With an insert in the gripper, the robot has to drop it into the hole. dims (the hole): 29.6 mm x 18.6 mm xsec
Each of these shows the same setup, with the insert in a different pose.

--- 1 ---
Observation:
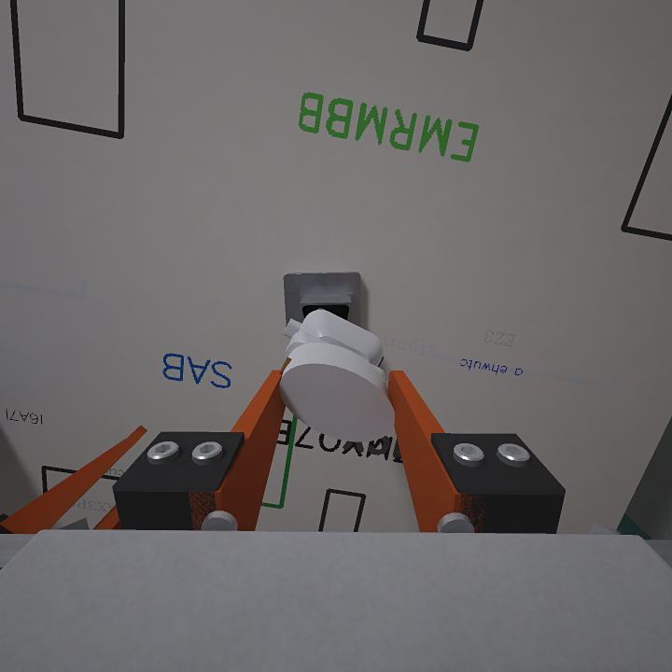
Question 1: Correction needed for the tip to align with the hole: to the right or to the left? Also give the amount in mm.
5.9 mm left

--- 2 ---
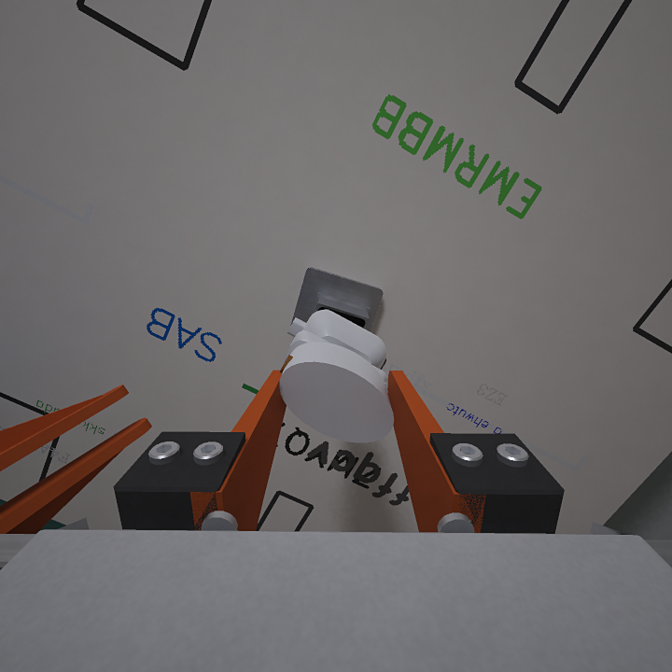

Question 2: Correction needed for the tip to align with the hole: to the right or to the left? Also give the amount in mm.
0.6 mm left

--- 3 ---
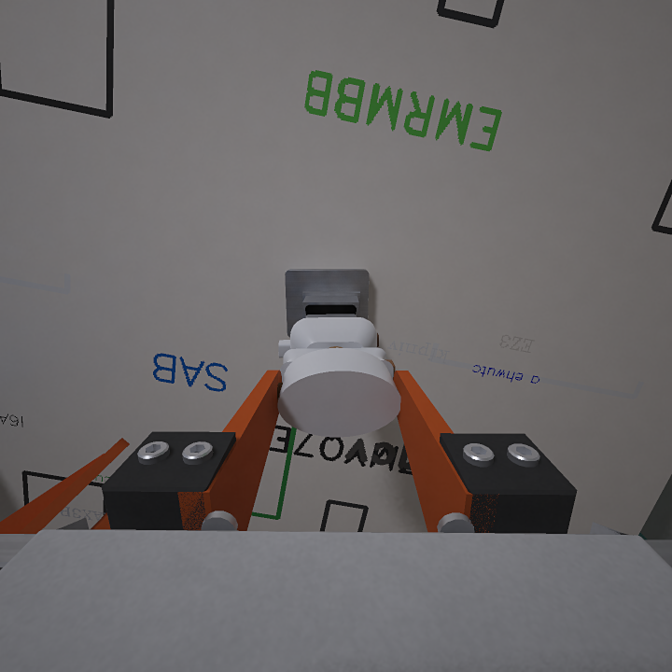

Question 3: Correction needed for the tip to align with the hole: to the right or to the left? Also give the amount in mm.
0.3 mm left

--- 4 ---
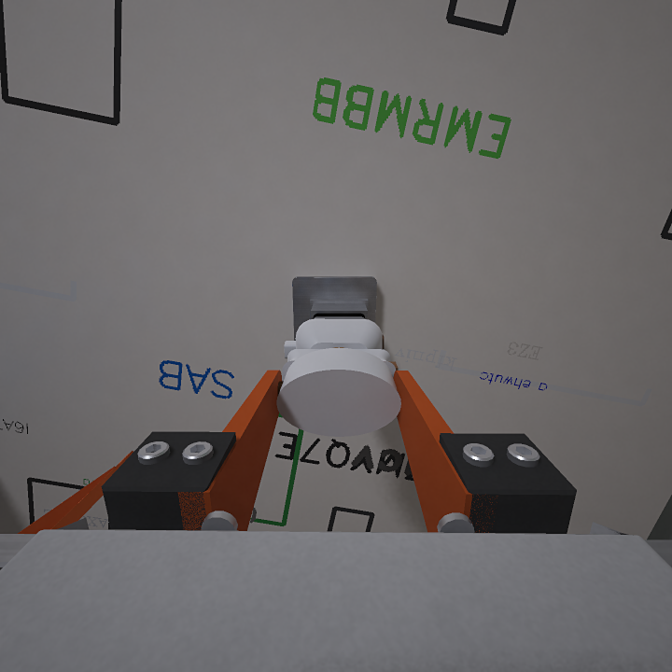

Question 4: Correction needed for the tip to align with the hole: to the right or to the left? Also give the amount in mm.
0.0 mm

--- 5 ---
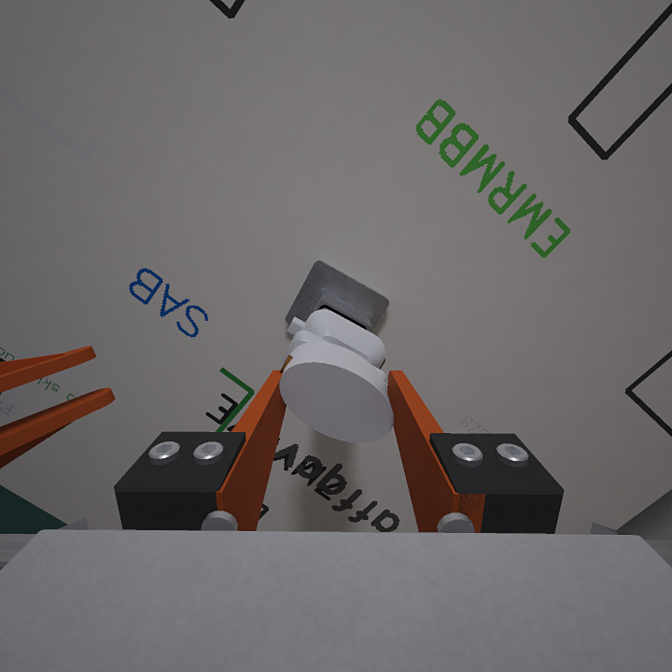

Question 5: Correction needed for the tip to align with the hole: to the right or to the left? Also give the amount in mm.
0.2 mm left

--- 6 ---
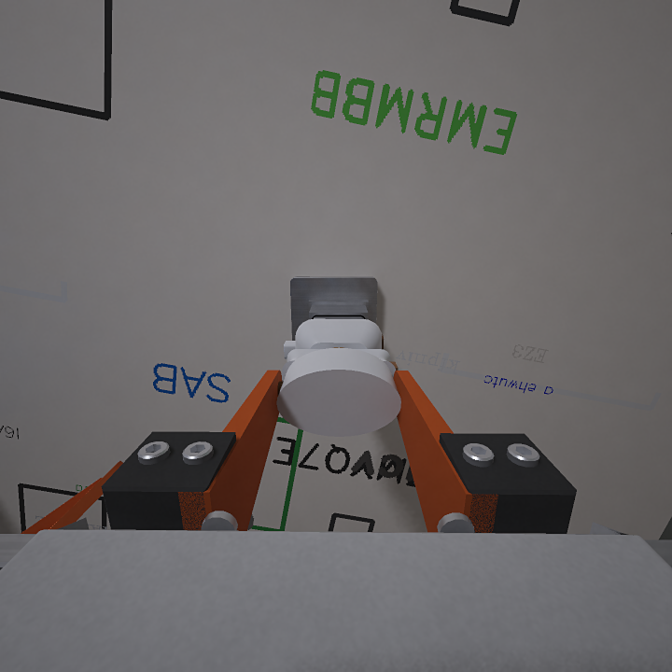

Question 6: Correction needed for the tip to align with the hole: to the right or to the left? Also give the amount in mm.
0.0 mm

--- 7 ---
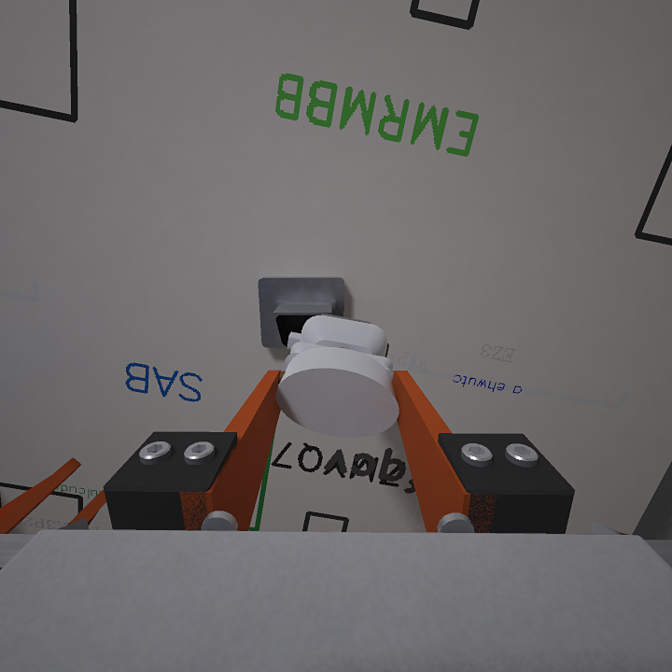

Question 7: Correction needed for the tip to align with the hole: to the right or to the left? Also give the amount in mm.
22.5 mm left

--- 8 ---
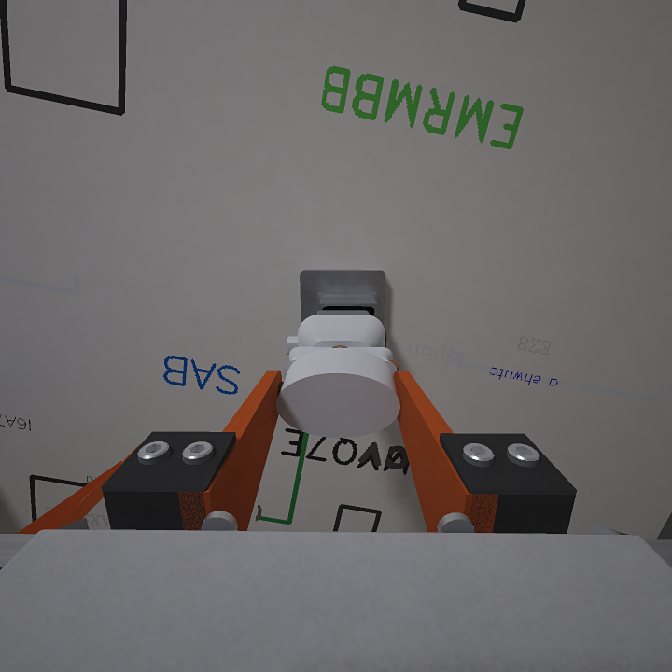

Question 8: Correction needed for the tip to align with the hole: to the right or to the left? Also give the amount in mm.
2.9 mm right
